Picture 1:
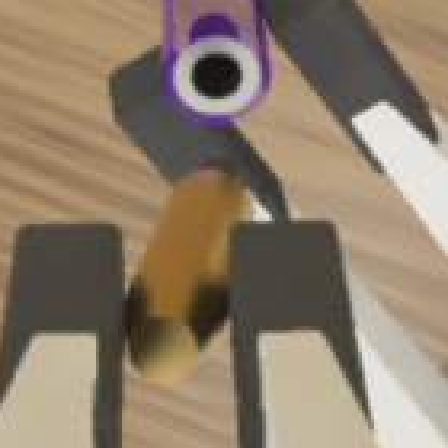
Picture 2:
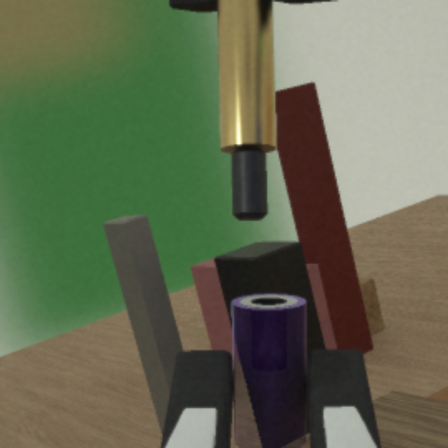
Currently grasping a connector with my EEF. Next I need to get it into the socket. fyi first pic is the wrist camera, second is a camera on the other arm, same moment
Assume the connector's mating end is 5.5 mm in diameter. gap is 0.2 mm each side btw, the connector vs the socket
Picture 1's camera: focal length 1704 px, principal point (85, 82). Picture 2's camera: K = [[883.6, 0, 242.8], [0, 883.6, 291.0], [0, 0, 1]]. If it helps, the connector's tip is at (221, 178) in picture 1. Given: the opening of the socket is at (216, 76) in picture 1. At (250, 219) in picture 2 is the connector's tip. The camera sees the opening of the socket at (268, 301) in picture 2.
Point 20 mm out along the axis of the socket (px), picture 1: (222, 160)
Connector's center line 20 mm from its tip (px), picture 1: (199, 242)
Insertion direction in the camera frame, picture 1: [0.04, -0.43, 0.90]
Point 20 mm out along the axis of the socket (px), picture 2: (267, 178)
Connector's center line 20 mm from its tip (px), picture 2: (247, 92)
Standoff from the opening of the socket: 14 mm
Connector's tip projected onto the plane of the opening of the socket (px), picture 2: (251, 307)
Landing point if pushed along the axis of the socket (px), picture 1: (217, 118)

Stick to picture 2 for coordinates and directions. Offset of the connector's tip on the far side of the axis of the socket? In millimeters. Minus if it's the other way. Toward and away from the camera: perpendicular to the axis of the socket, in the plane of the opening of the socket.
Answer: -5

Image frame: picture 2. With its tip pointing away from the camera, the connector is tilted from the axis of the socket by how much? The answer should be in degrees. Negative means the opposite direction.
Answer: -13.6

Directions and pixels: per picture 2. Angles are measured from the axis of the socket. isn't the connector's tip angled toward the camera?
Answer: yes

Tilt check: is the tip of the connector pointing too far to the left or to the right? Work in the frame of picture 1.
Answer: right

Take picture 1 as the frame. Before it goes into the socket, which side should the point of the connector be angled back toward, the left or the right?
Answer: It should be angled back toward the left.
